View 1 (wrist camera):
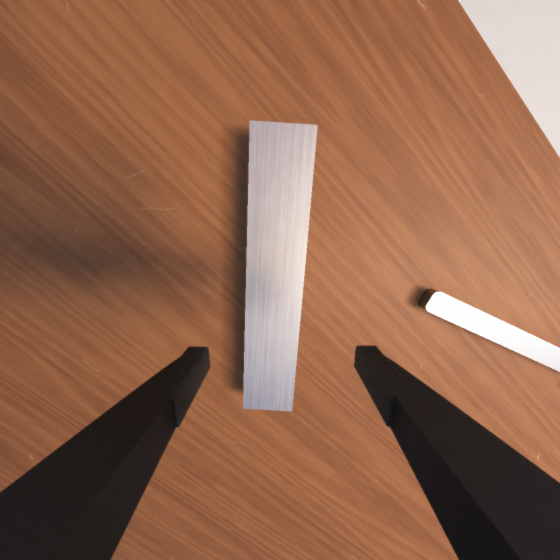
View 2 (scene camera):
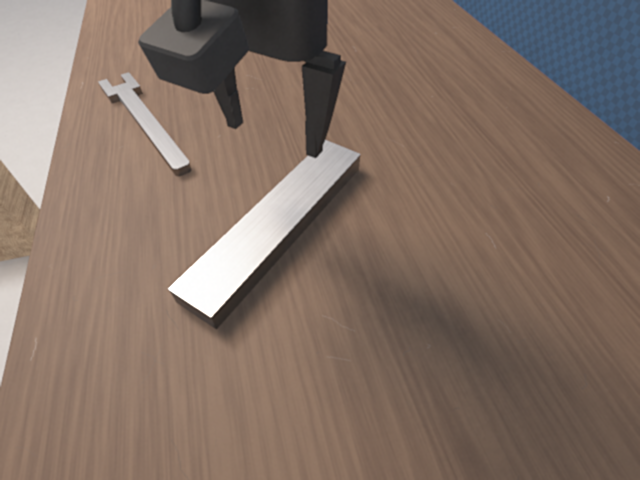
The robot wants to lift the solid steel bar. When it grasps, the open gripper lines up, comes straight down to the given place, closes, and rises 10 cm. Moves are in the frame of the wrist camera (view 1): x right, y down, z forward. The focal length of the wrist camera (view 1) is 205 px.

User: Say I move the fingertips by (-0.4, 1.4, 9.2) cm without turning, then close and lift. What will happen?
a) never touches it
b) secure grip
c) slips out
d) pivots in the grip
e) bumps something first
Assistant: d

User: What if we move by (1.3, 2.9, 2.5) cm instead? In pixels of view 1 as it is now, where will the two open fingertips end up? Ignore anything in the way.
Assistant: (247, 392) and (361, 391)

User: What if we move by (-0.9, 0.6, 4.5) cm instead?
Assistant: (219, 341) and (315, 340)
